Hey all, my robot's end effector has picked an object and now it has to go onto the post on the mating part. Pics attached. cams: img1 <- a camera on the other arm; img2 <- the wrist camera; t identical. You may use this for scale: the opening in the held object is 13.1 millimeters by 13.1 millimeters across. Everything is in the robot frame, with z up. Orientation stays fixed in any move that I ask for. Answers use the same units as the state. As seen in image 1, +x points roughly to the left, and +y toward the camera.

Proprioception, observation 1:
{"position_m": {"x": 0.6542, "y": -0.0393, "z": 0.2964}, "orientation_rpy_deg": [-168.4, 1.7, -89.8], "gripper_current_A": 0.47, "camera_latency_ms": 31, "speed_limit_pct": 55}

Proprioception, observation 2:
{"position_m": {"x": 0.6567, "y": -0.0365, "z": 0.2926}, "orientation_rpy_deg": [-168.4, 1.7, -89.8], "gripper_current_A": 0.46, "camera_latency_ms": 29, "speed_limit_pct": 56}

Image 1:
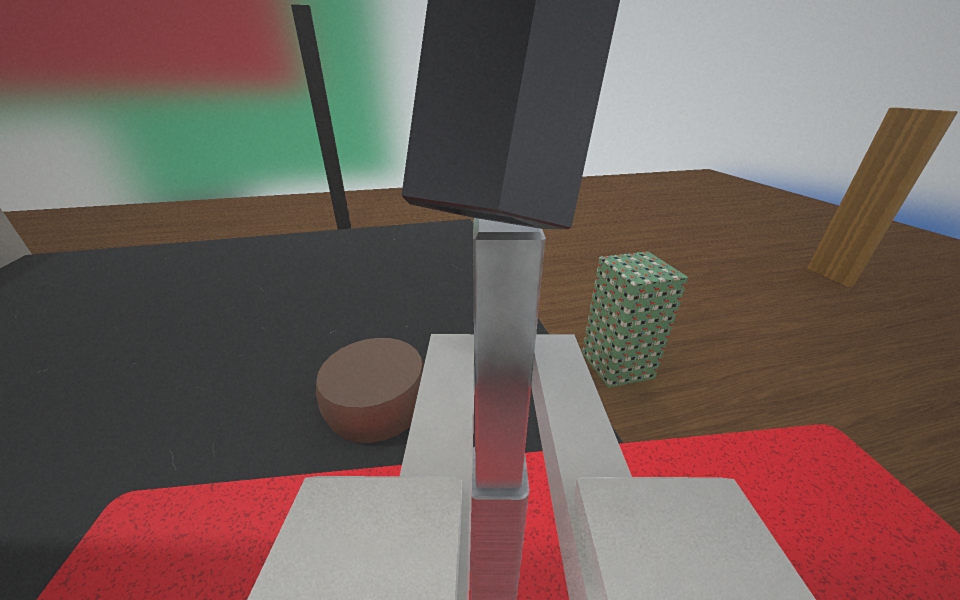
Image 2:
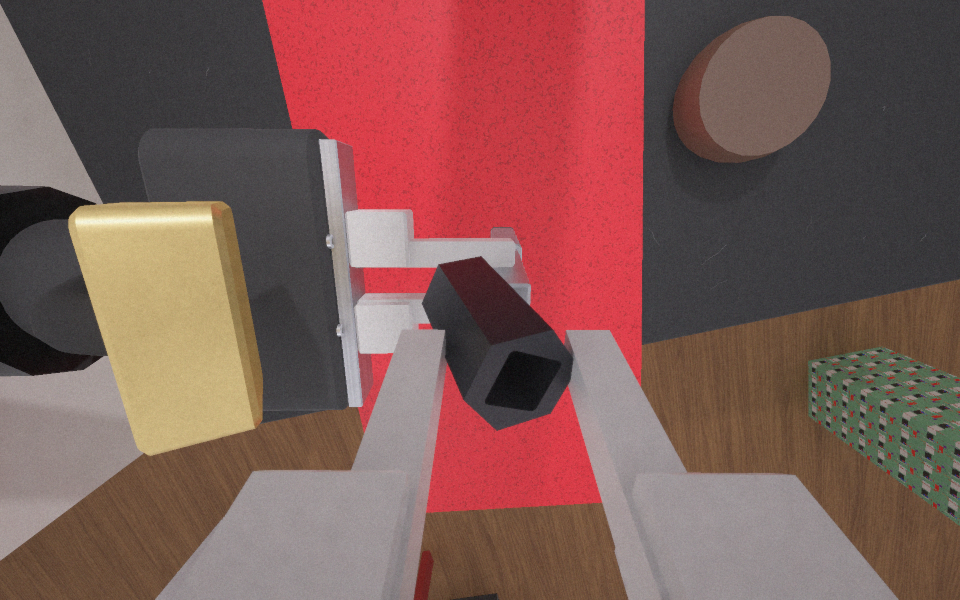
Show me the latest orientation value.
[-168.4, 1.7, -89.8]

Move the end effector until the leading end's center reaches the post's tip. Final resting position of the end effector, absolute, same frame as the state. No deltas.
{"x": 0.6520, "y": -0.0510, "z": 0.2866}

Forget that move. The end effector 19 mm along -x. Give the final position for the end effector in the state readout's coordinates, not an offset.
{"x": 0.6377, "y": -0.0365, "z": 0.2926}
